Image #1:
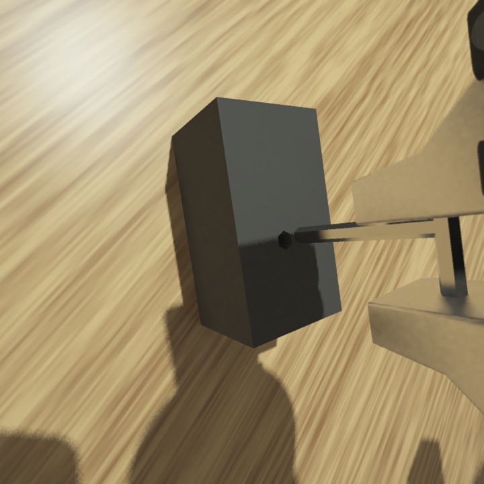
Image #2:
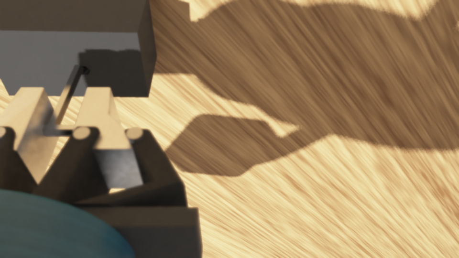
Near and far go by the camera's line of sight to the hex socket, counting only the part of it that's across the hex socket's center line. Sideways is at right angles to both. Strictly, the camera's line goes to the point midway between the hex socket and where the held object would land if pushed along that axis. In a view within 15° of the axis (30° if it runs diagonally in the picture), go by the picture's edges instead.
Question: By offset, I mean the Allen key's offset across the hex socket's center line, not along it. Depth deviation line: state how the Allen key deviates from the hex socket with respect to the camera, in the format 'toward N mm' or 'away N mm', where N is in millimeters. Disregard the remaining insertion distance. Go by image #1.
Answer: away 2.8 mm
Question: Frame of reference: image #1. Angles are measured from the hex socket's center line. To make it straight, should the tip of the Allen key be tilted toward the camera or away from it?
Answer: The tip should be tilted 2° away from the camera.
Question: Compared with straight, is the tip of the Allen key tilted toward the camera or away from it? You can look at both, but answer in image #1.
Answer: The tip is tilted 2° toward the camera.
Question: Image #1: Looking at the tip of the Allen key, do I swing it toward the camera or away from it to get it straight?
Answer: Away
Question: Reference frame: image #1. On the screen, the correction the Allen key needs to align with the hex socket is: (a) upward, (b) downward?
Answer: (b) downward
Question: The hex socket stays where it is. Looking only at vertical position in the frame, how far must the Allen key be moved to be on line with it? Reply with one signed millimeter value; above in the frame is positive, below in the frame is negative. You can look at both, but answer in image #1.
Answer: -1.0 mm
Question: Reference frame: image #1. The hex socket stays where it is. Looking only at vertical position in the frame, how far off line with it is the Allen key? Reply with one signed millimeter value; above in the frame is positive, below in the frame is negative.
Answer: +1.0 mm
